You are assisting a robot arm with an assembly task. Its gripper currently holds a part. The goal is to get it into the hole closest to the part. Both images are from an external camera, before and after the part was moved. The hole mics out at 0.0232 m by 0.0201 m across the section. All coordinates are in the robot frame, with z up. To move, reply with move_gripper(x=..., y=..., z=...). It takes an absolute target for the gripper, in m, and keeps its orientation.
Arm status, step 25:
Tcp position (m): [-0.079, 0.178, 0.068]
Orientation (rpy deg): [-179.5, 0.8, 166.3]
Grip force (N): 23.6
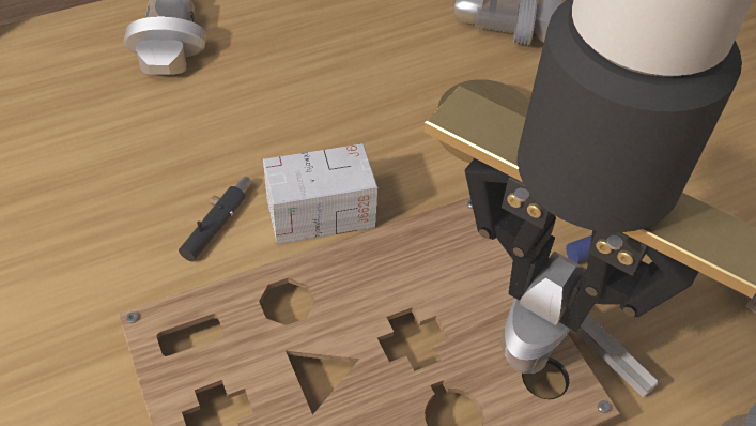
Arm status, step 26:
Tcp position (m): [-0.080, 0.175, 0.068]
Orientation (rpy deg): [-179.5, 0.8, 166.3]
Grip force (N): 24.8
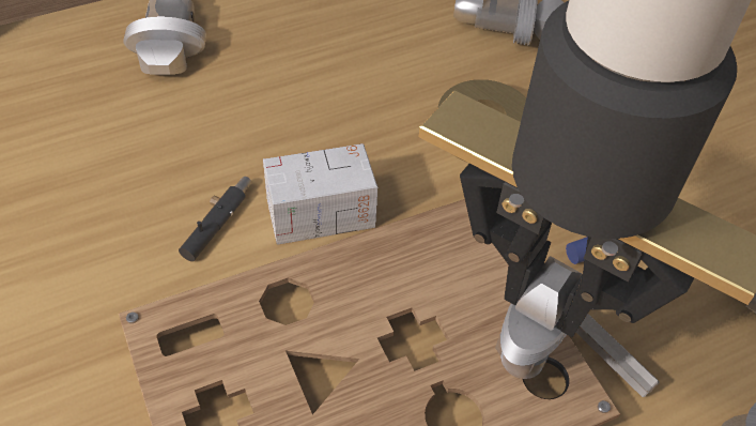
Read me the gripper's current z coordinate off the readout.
0.068

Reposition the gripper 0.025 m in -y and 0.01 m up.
move_gripper(x=-0.080, y=0.150, z=0.078)

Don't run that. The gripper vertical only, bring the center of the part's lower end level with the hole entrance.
move_gripper(x=-0.080, y=0.175, z=0.068)

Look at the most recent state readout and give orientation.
[-179.5, 0.8, 166.3]
